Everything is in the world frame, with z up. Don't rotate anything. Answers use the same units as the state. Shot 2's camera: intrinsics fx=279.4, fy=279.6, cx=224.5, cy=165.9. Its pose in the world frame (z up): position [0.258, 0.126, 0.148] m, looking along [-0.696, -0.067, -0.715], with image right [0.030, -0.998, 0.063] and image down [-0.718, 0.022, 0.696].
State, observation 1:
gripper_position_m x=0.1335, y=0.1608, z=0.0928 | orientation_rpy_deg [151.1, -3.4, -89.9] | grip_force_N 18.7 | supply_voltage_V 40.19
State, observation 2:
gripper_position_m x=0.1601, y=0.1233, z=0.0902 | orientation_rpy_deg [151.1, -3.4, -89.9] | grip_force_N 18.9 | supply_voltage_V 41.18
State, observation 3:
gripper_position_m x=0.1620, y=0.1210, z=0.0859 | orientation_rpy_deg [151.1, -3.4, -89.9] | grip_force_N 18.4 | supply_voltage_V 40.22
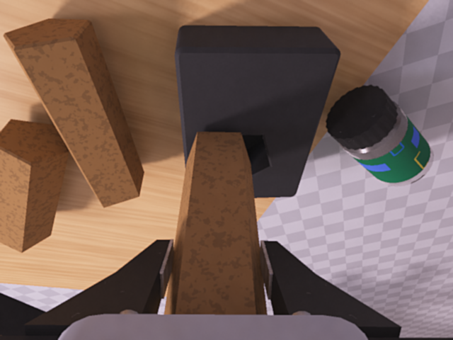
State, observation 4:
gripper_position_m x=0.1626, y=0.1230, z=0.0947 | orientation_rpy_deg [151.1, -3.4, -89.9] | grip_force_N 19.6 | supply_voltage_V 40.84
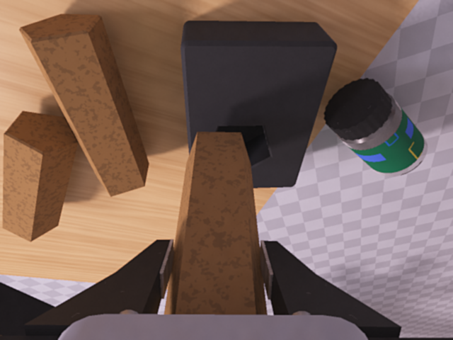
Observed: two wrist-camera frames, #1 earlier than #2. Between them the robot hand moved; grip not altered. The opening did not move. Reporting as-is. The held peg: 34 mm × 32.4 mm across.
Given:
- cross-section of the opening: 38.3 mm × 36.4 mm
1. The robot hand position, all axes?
x=0.1626, y=0.1230, z=0.0947

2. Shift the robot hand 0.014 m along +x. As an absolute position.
x=0.1766, y=0.1230, z=0.0947

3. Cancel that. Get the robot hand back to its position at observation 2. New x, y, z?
x=0.1601, y=0.1233, z=0.0902
